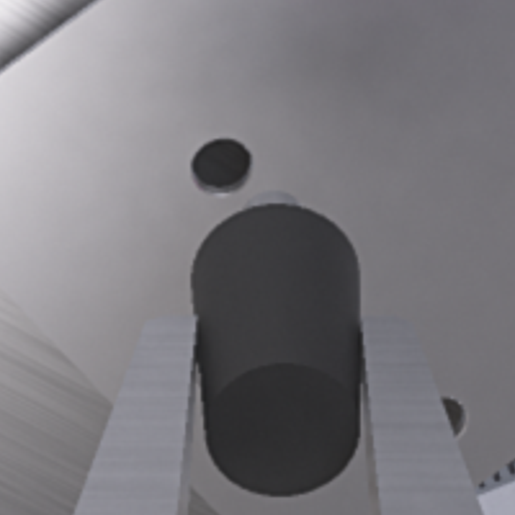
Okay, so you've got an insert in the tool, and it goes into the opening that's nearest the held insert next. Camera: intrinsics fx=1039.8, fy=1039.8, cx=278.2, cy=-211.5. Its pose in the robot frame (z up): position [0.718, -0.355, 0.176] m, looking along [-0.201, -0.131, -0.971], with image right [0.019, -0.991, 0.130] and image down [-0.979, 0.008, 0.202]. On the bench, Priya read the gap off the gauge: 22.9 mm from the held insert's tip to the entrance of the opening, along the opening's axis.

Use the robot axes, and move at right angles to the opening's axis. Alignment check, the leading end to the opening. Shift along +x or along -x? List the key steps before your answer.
Move right ≈ -6.5 mm, along [0.16, -0.99, 0.00]
Move farther from the camera ≈ 4.0 mm, along [-0.99, -0.16, 0.00]
x: -6.5 × 0.16 + 4.0 × -0.99 = -5.0 mm
Final answer: -x

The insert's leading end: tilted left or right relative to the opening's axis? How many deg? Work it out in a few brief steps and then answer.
Leading end at (272,219)
30 mm back along its center line: (279,368)
If it were straight, that would be at (303,367)
The difference has a component of 23.2 px left
At about 8.21 px/mm, that's 23.2 / 8.21 = 2.8 mm
Its rear end leans asin(2.8 / 30) = 5° that way, so its leading end points right
Final answer: 5 deg right

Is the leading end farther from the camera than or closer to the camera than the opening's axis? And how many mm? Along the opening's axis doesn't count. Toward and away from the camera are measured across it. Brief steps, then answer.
Leading end at (272,219), opening at (222,167)
Gap along the axis ≈ 22.9 mm
Pushed straight in, it lands at (256,139)
Its miss has a component of 21.1 px closer to the camera
Scale that way ≈ 5.24 px/mm
Offset = 21.1 / 5.24 = 4.0 mm
Final answer: 4.0 mm closer

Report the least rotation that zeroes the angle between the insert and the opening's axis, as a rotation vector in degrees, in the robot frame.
[5, 0, 0]

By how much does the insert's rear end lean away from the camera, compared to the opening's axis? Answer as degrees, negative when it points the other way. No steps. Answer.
-1

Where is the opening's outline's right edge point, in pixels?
(252,161)

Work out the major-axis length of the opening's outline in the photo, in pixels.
61

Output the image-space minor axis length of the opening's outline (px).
54

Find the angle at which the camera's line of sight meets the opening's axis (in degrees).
32
